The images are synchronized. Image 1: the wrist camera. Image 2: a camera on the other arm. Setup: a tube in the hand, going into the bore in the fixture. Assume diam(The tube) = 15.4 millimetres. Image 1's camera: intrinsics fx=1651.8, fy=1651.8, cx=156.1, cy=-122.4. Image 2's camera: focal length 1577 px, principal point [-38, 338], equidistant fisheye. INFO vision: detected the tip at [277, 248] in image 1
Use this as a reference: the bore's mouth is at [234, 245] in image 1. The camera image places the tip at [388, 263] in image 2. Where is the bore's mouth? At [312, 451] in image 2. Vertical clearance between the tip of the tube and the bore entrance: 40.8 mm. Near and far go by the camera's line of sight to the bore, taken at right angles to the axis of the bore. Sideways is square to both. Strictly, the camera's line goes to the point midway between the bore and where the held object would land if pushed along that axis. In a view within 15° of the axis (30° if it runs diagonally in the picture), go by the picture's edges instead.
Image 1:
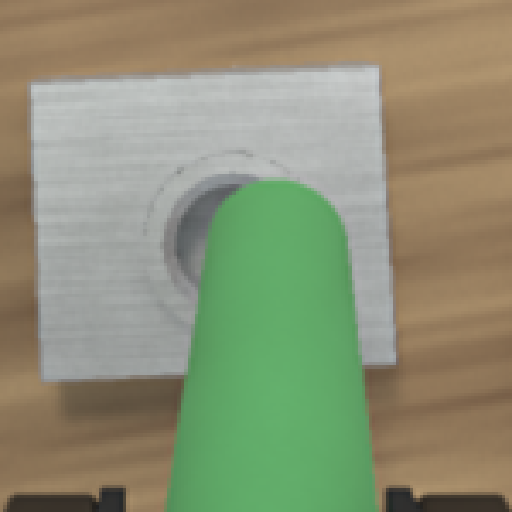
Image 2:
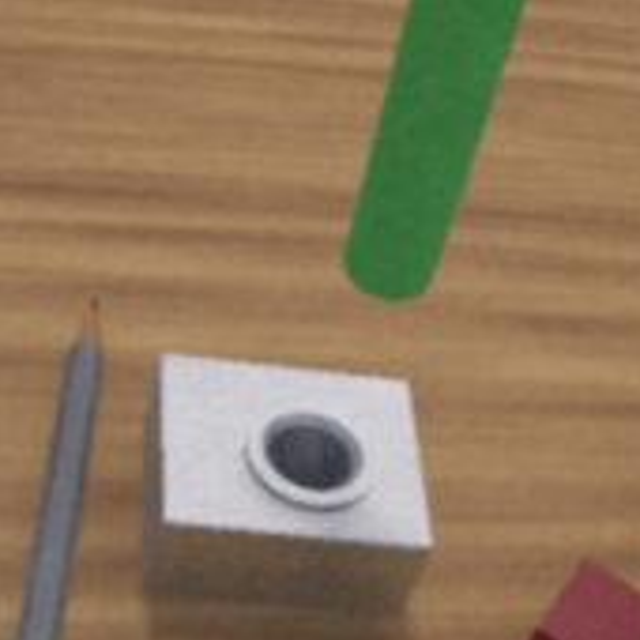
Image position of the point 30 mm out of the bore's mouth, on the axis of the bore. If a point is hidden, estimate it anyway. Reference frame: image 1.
[246, 280]
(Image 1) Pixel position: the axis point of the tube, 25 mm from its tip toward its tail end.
[275, 333]
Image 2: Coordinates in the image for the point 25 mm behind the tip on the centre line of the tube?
[420, 160]
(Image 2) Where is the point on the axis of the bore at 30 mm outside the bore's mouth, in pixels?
[356, 330]
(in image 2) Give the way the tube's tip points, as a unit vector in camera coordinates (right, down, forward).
[0.02, 0.58, 0.82]
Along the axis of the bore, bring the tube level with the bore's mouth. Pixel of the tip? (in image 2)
[327, 432]
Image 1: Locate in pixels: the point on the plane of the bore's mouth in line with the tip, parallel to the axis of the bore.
[255, 206]
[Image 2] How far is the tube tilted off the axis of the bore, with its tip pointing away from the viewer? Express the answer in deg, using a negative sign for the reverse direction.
11
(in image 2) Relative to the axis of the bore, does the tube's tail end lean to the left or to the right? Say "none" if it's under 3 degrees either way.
none
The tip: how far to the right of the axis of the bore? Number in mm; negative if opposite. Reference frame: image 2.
1.2
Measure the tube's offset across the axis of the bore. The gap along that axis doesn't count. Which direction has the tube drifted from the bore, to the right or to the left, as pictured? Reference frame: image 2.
It has drifted to the right.
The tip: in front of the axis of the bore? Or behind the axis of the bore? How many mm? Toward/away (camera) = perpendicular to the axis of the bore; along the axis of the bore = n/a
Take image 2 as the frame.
5.7 mm behind
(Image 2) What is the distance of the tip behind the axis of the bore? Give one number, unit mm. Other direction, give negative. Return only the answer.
5.7
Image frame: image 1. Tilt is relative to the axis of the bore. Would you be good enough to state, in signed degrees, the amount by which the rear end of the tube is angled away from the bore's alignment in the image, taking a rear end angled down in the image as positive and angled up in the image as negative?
+10°
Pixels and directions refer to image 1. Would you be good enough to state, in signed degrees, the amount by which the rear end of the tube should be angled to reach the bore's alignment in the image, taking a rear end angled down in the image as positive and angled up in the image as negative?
-10°
